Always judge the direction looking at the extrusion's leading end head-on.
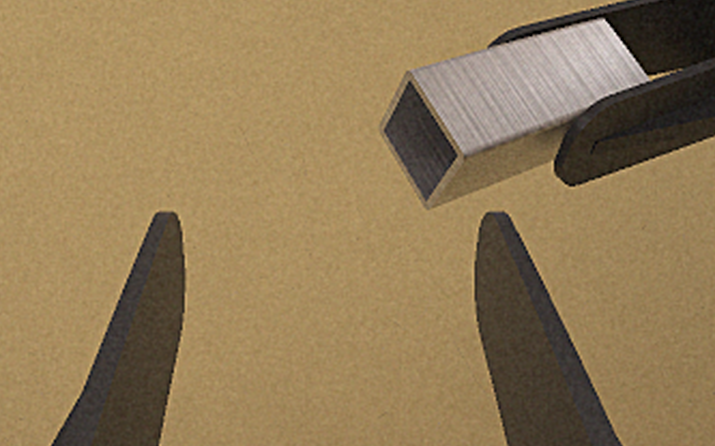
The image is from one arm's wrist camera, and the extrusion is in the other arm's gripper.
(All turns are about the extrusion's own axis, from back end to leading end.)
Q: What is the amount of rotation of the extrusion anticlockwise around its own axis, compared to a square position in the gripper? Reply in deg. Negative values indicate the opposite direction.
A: -19
